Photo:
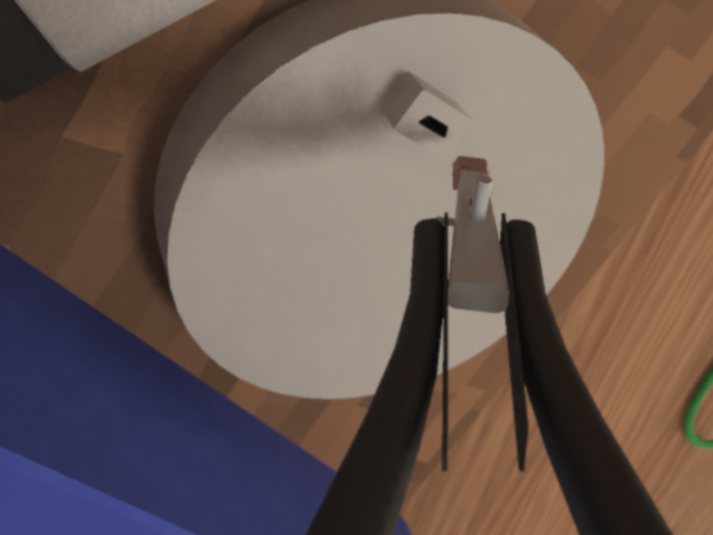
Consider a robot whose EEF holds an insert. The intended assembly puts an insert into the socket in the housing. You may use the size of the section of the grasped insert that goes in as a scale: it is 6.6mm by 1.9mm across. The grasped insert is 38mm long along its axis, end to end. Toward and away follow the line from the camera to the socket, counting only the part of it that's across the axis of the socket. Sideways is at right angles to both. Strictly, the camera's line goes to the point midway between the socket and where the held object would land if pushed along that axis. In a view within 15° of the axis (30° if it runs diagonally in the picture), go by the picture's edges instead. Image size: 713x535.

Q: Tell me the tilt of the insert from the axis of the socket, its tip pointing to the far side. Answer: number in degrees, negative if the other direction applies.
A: 18

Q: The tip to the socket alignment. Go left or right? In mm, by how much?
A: 0.9 mm left

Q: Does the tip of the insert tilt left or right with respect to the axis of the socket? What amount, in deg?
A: 17 deg right

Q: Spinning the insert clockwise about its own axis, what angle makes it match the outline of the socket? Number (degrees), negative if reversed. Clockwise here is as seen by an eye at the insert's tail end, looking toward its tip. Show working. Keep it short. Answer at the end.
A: Across its tip, its midline runs from (453, 159) to (489, 164)
Matched to the socket, that would run from (457, 151) to (485, 172)
So it's rolled about 32° counterclockwise
Answer: 32

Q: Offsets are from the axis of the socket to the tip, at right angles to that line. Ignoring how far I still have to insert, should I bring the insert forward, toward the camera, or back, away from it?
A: I should bring it forward.

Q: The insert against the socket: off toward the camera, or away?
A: away
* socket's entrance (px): (435, 125)
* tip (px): (471, 161)
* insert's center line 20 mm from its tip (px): (474, 224)
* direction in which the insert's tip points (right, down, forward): [-0.01, -0.59, 0.81]
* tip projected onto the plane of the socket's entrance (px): (448, 133)
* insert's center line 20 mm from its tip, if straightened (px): (526, 227)
